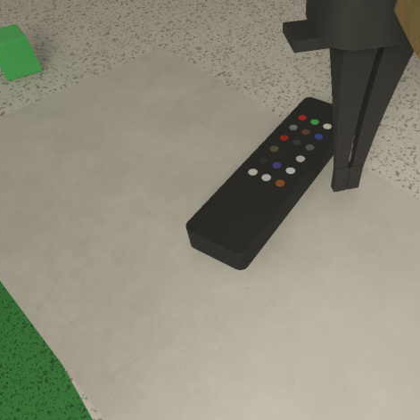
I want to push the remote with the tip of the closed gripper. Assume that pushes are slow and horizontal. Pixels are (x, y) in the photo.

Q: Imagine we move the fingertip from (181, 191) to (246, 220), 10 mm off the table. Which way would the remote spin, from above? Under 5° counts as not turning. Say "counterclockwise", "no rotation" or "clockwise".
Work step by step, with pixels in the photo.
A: In the photo, it goes mostly right.
The center of mass is at (279, 172).
The push's line passes below the center of mass.
Pushing right, below the center of mass, turns it counterclockwise.
Answer: counterclockwise
